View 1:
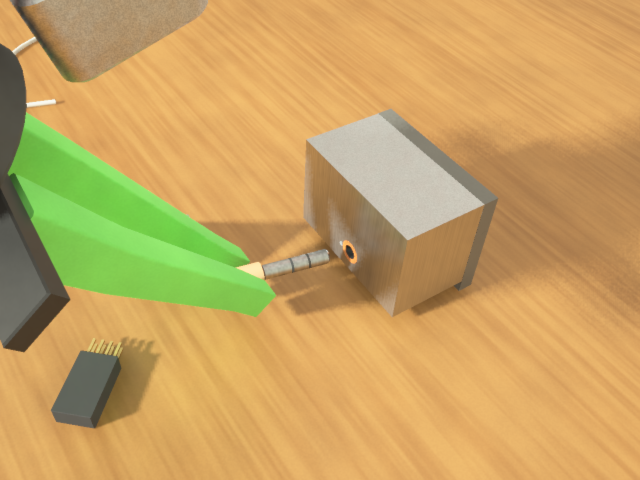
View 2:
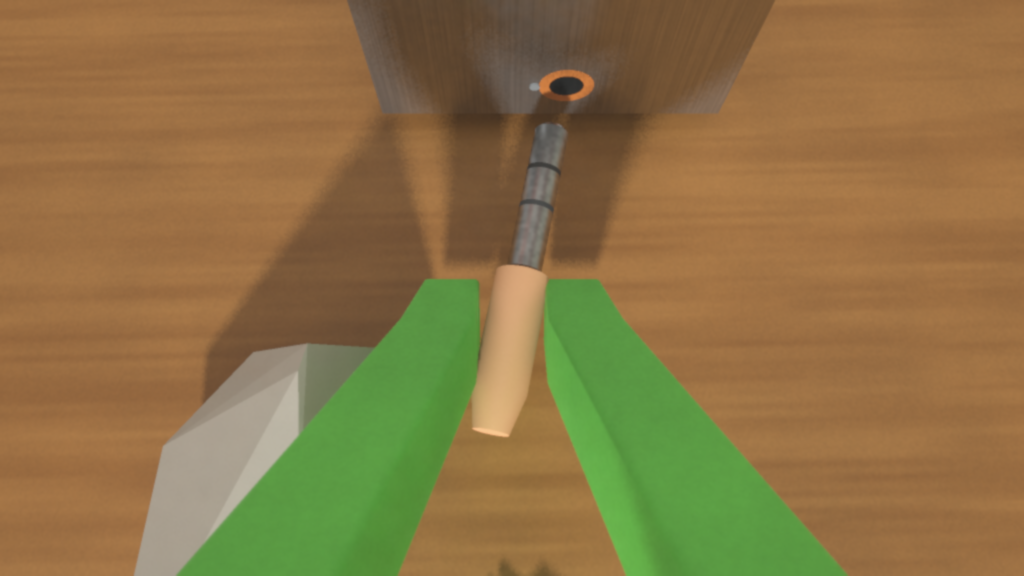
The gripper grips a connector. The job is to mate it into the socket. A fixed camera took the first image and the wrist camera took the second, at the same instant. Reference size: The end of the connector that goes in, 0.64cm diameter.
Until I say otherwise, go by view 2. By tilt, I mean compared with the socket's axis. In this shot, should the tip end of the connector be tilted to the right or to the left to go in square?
It should be tilted to the left.

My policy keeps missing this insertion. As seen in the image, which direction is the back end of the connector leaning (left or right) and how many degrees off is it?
Left, 11.1 degrees

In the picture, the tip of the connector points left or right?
right

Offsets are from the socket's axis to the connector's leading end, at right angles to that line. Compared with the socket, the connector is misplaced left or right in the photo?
Left
